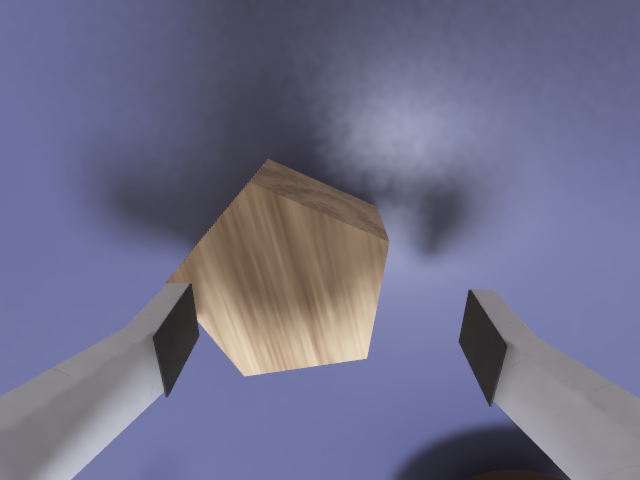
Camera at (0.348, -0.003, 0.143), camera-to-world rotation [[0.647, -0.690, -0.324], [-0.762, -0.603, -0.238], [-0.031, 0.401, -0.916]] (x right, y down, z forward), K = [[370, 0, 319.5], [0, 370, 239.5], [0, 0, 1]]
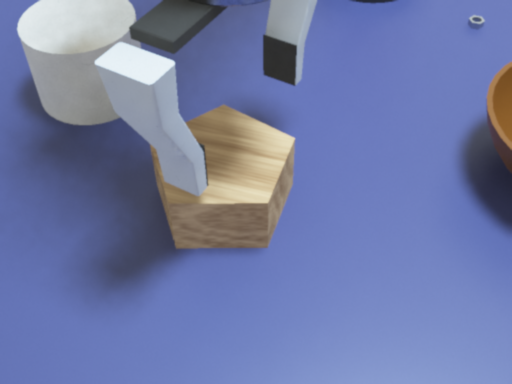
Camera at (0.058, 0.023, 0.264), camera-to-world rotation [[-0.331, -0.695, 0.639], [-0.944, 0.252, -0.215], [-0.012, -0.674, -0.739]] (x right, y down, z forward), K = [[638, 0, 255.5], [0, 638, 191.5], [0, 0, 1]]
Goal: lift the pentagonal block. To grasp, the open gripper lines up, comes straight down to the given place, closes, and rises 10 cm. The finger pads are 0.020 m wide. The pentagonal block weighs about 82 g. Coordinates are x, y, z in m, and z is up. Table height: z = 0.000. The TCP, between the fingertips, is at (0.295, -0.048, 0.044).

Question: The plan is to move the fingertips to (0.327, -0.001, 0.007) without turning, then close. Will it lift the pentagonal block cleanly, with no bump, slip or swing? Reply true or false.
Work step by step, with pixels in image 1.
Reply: Open fingertips: (169, 121) and (410, 123)
Their height above the table: 0.007 m
Way in: clear.
Between the pads: nothing. They close 0.004 m to the side of it.
Answer: false

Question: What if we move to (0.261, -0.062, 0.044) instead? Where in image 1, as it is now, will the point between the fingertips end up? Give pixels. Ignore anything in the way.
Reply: (296, 395)

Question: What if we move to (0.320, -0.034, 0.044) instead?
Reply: (349, 233)

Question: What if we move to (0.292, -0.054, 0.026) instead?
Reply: (336, 300)

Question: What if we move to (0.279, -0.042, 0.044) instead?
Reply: (284, 332)
